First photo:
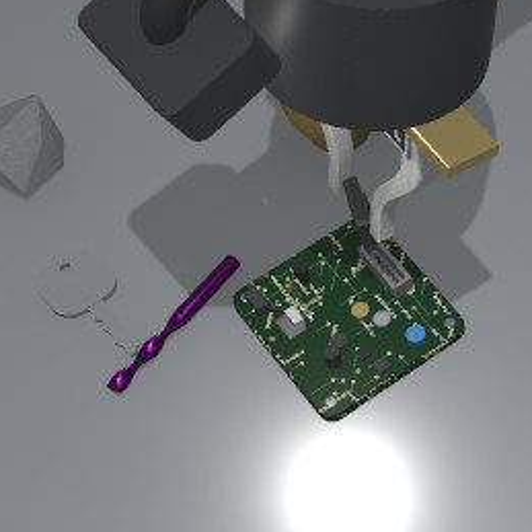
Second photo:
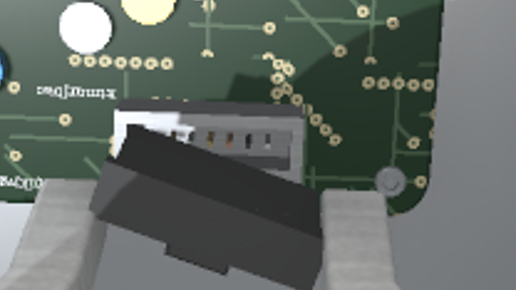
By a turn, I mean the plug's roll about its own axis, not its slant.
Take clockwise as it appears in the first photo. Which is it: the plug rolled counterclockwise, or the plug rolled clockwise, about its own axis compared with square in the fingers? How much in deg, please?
Clockwise, 18.5°
